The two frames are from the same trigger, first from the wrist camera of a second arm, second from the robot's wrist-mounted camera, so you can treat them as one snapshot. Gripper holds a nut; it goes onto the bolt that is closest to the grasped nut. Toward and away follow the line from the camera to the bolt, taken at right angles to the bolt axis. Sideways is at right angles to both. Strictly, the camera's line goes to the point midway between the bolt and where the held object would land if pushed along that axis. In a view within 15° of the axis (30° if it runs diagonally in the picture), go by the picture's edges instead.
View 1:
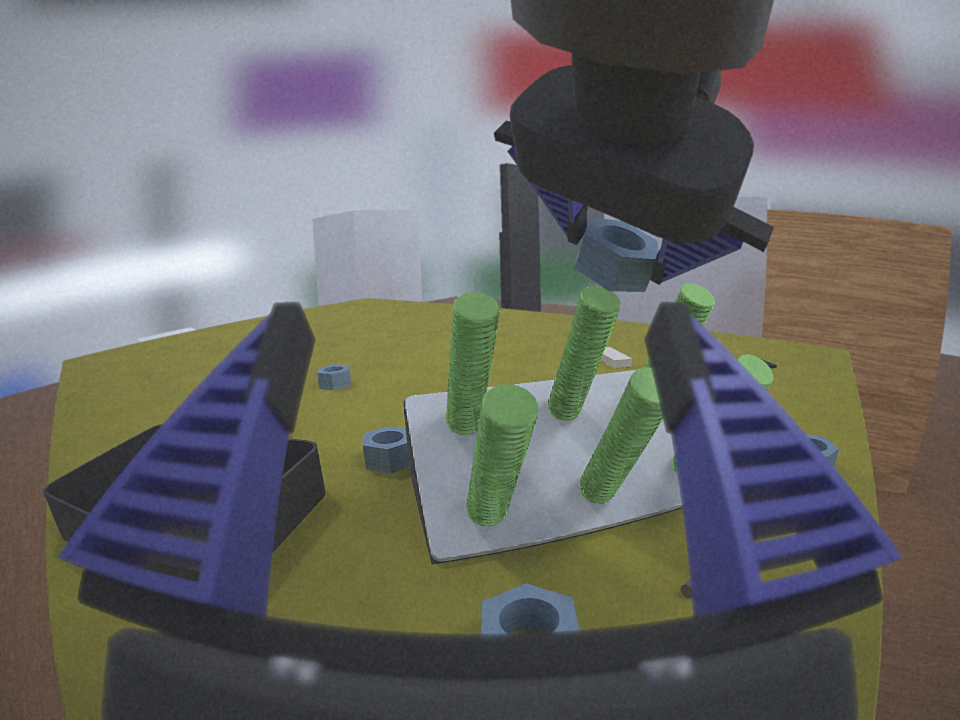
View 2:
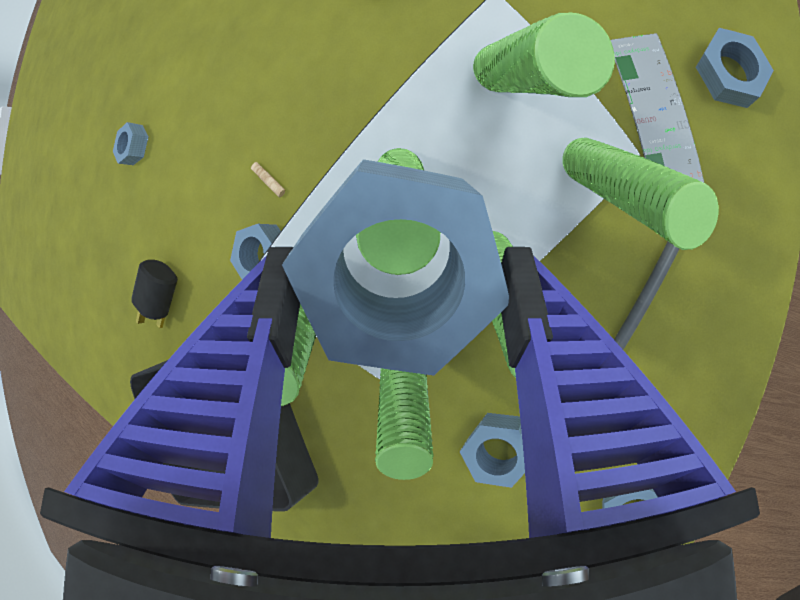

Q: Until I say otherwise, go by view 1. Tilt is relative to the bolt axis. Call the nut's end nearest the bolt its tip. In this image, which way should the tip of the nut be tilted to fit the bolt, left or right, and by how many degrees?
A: Right, 3 degrees
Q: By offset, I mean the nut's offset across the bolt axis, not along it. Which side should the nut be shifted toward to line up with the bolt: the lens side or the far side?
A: the lens side
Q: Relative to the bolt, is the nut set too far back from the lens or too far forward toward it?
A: Too far back from the lens, 3.2 mm.
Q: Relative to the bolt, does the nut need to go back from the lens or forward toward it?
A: Forward toward the lens, 3.2 mm.
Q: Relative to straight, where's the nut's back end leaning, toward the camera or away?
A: It's leaning away from the camera.
